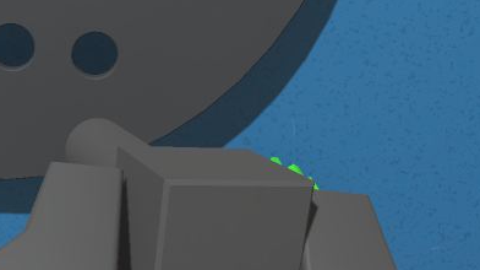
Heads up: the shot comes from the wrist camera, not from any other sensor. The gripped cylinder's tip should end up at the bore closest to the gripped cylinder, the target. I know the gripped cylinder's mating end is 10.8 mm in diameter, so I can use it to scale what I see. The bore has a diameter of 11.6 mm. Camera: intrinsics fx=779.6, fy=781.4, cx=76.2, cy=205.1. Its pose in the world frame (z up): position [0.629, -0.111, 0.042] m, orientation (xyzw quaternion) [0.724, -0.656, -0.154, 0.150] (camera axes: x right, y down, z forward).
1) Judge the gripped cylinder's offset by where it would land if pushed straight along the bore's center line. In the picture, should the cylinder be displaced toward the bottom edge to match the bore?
Yes

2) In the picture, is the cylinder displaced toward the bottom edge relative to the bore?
No

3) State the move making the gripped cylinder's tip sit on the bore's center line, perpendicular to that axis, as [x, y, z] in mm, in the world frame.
[-1.5, -0.1, 0.0]

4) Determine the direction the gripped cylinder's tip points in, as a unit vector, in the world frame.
[-0.16, 0.26, -0.95]

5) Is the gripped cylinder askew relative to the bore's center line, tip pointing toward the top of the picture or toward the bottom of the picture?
down

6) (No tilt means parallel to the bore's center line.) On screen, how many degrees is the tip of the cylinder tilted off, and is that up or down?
7.7°, down

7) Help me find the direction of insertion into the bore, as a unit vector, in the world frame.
[0.00, 0.00, -1.00]

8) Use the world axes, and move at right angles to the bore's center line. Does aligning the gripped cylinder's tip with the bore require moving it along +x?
no

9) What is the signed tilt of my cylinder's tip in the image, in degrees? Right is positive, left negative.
-15.6°

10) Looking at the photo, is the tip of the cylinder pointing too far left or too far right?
It's pointing too far left.

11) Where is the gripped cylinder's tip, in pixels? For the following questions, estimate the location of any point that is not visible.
(93, 147)

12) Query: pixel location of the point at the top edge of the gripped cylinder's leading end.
(93, 125)

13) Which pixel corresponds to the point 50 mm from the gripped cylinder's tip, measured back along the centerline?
(212, 243)

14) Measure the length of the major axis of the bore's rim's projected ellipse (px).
46 px

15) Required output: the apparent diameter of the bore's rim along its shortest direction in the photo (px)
45 px

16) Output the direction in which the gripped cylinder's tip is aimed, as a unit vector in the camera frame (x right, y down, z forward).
[-0.24, -0.28, 0.93]

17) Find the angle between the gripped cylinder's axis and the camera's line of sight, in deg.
19.8°

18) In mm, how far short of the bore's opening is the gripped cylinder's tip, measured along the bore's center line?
Hard to tell from nearly end-on: roughly 61 to 82 mm. A look from the side would settle it.

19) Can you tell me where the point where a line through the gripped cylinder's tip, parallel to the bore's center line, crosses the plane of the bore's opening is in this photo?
(95, 49)

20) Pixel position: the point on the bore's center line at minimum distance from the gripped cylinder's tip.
(93, 156)

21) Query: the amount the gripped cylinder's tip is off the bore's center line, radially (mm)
1.5 mm
